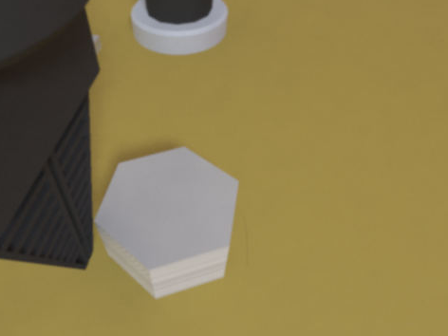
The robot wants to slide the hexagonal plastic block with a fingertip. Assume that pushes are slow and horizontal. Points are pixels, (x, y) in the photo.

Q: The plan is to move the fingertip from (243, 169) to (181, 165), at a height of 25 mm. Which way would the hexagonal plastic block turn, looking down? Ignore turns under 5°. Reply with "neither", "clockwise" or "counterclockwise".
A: counterclockwise
